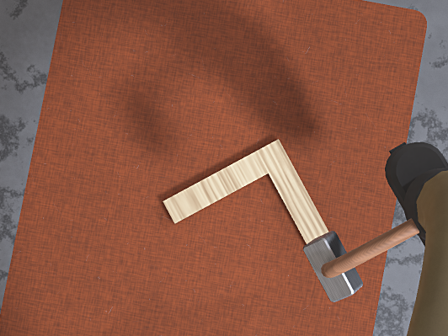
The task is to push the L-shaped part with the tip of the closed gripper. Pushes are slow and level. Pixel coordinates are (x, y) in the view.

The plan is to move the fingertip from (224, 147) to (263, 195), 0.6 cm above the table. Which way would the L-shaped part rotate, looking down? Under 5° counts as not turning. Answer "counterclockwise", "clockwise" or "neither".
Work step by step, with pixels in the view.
In the view, it goes mostly down.
The center of mass is at (262, 196).
The push's line passes through the center of mass.
Pushing down, through the center of mass, slides it with almost no turn.
Answer: neither
